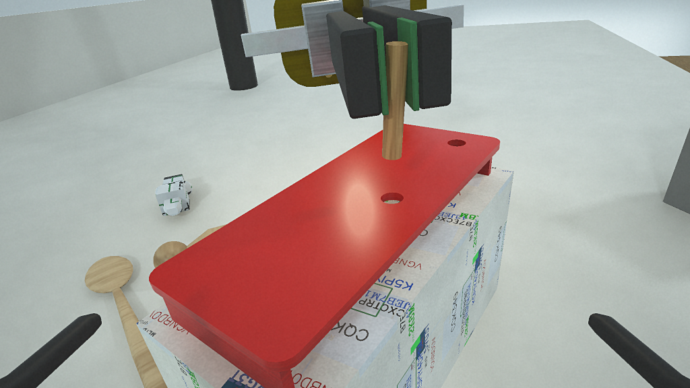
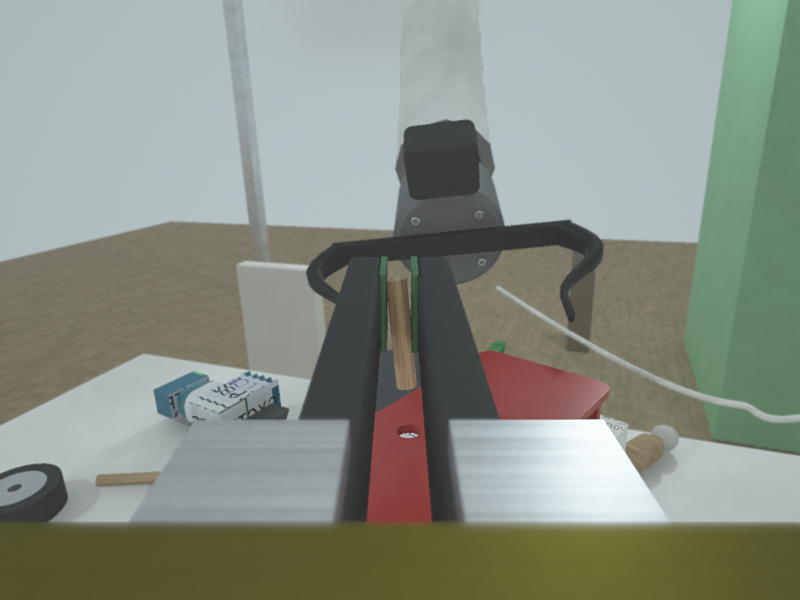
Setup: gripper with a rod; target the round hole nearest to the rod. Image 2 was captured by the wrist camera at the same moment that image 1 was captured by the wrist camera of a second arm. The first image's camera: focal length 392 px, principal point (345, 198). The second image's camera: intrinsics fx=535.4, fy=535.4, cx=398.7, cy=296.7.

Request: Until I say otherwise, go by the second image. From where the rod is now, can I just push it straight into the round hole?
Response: No. Tilt the rod's top 3.6° to the right and 2.8° toward the viewer, pivoting on its tip. Then guide it straight in.

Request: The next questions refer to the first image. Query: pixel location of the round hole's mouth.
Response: (392, 198)

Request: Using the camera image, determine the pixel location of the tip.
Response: (391, 155)

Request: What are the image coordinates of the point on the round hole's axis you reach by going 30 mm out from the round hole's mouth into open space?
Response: (389, 114)

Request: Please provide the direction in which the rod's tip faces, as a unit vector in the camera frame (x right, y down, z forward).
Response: [0.02, 0.85, 0.53]

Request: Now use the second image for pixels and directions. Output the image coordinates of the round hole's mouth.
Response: (408, 431)

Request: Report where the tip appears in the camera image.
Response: (406, 385)

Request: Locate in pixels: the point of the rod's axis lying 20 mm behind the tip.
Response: (400, 325)

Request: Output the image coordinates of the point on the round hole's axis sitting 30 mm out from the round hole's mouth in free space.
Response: (406, 345)

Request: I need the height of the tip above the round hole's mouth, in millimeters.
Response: 16.1

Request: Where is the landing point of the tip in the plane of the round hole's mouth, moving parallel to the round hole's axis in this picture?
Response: (408, 430)

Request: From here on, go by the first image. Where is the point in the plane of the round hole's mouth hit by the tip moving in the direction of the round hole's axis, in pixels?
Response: (392, 198)
